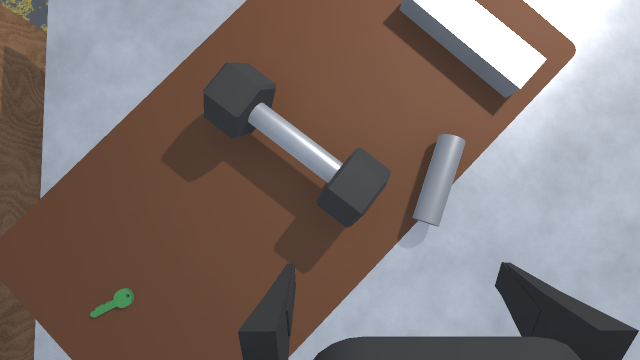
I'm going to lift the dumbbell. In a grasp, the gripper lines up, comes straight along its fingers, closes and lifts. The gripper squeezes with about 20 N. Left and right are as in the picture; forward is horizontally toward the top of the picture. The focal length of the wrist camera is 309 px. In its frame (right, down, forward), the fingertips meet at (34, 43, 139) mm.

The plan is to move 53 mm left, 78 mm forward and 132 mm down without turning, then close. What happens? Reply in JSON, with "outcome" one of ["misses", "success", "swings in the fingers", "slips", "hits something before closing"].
{"outcome": "hits something before closing"}

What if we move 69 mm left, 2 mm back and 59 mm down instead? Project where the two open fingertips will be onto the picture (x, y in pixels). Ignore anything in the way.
(197, 258) and (338, 257)

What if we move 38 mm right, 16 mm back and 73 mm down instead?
(360, 276) and (495, 275)

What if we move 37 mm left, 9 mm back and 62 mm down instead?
(247, 267) and (387, 266)

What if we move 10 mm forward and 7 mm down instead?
(296, 250) and (488, 249)
